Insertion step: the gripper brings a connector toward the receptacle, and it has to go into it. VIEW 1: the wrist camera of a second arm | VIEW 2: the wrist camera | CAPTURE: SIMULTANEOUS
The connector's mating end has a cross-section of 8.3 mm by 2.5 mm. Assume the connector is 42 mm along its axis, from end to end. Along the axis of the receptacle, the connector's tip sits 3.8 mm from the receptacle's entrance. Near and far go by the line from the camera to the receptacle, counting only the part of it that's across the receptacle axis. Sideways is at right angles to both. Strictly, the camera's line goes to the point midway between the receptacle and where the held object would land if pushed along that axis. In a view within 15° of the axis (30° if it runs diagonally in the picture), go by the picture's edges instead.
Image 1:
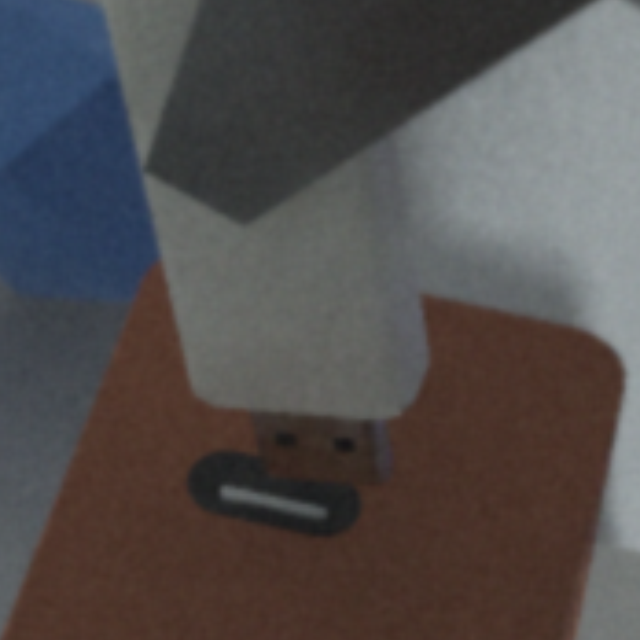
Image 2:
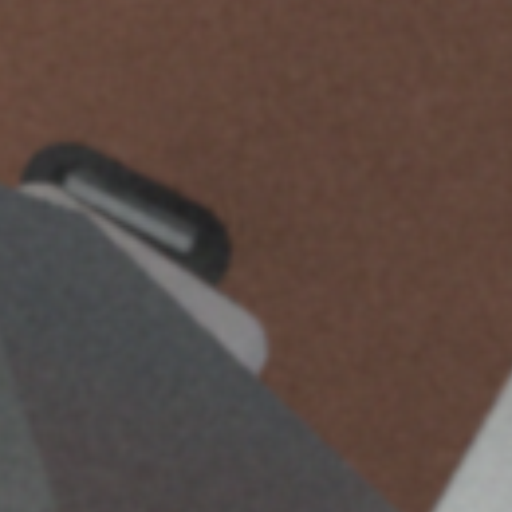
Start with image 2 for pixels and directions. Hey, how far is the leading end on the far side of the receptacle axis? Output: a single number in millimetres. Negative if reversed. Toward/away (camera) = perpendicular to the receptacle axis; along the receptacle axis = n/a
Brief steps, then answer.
Image 2: leading end at (171, 286), receptacle at (124, 219)
Image 1: leading end at (328, 470), receptacle at (274, 493)
Let g be the gap along the axis, d the offset away from image 2's camera, and s the offset to the right in image 2
s ≈ 3.4 mm
In image 2 it looks 1.6 mm out along the axis: 0.37 g + 0.93 d - 0.03 s = 1.6
In image 1 it looks 1.5 mm out along the axis: 0.63 g - 0.75 d - 0.18 s = 1.5
Solving: g = 3.8 mm, d = 0.3 mm
Answer: 0.3

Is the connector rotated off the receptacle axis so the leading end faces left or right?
right

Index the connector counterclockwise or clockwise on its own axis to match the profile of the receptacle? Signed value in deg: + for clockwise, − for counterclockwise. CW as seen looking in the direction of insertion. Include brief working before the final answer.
Across its leading end, its midline runs from (99, 238) to (244, 334)
Matched to the receptacle, that would run from (97, 240) to (245, 332)
So it's rolled about 2° clockwise
Answer: -2

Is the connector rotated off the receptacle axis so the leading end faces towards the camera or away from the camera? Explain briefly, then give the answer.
Leading end at (171, 286)
10 mm back along its center line: (100, 316)
If it were straight, that would be at (132, 362)
The difference has a component of 22.1 px towards the camera
At about 20.63 px/mm, that's 22.1 / 20.63 = 1.1 mm
Its rear end leans asin(1.1 / 10) = 6° that way, so its leading end points away from the camera
Answer: away

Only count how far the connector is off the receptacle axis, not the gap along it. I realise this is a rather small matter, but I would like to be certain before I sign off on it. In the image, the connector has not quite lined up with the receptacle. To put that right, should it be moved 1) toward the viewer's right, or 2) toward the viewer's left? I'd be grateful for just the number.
2

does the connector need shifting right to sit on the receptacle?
no

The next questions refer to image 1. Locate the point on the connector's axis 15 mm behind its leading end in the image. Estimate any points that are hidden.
(290, 269)

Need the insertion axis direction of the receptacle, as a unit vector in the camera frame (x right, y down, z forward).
[-0.07, 0.54, 0.84]

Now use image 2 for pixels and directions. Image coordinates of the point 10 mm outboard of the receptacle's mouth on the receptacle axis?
(84, 289)

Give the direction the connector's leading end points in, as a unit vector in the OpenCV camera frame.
[0.49, -0.01, 0.87]

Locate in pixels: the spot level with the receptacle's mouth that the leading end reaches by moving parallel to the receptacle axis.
(184, 259)

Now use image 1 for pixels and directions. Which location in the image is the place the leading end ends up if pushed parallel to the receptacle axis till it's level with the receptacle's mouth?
(326, 510)

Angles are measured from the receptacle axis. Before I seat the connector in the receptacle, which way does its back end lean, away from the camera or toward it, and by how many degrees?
Away from the camera, by 9 degrees.

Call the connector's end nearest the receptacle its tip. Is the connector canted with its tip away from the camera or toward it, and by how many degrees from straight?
Tip toward the camera, 9°

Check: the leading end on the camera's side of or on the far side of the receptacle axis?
camera's side
